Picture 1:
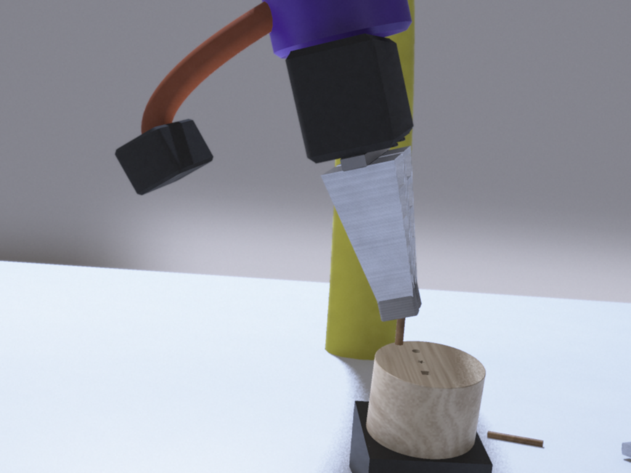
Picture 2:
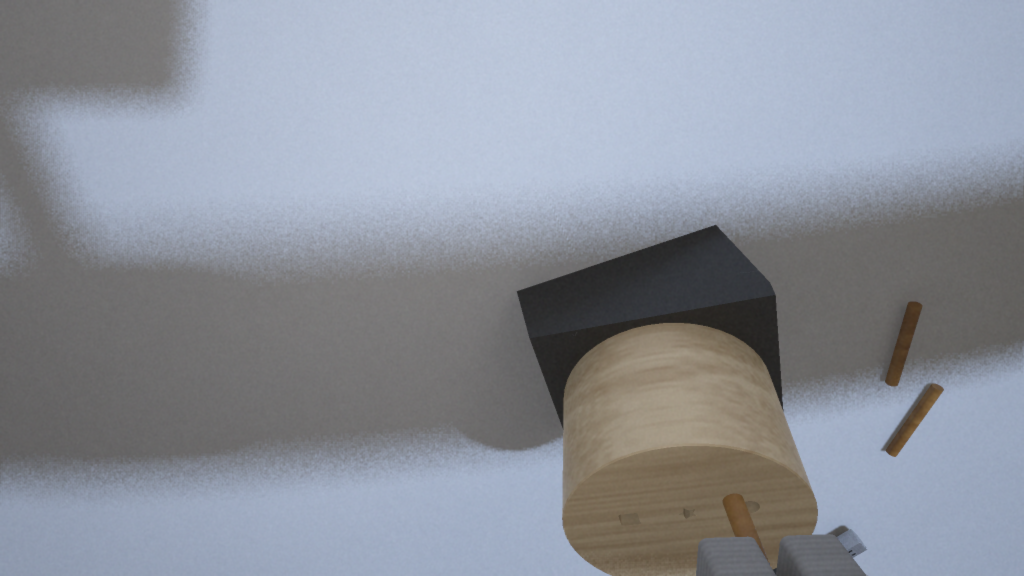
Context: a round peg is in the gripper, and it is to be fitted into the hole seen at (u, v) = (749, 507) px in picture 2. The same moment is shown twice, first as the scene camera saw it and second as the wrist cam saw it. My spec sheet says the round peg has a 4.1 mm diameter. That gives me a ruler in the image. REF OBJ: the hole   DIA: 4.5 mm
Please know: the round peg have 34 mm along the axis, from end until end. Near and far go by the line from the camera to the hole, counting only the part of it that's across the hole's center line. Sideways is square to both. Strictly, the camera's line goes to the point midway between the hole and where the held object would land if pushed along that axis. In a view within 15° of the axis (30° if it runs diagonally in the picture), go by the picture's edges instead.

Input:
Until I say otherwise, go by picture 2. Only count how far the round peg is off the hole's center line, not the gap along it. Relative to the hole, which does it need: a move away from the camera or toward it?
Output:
away
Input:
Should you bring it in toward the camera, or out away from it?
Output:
Out away from it
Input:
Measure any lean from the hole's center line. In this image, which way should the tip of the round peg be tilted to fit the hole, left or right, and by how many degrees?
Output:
Right, 6.5 degrees
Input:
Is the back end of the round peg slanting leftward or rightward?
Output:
It slants rightward.
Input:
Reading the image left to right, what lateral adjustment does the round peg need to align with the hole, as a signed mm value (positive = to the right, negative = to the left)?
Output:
+2.8 mm
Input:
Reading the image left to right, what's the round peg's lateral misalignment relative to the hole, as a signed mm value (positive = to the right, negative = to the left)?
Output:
-2.8 mm
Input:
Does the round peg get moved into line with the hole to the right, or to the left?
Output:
right
